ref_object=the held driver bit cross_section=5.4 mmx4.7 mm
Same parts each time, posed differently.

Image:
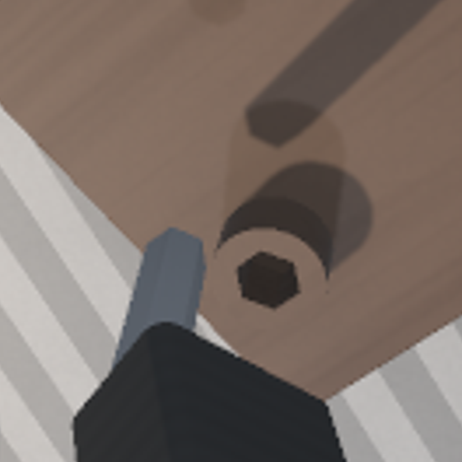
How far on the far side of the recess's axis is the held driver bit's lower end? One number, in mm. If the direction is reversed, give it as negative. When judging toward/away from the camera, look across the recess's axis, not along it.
-2.9
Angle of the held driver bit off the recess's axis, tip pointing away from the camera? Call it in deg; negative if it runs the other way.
6.0
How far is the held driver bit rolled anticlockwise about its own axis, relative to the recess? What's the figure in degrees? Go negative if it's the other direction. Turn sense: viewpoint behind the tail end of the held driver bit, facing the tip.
-3.4
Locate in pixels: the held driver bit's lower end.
[176, 254]

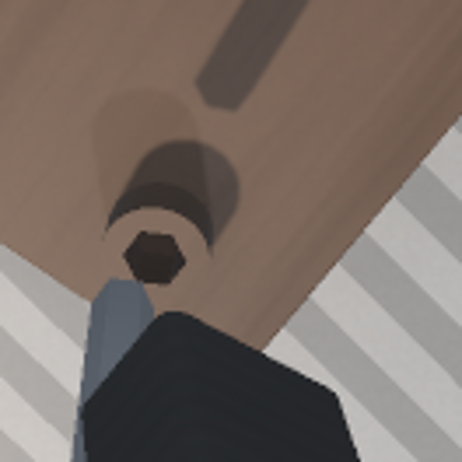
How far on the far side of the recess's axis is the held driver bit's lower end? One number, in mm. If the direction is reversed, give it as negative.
-0.7
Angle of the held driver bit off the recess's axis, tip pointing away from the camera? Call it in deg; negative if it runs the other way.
7.3
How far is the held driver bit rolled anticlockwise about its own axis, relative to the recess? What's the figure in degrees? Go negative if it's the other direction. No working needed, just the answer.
-0.5
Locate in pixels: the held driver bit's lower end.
[123, 304]
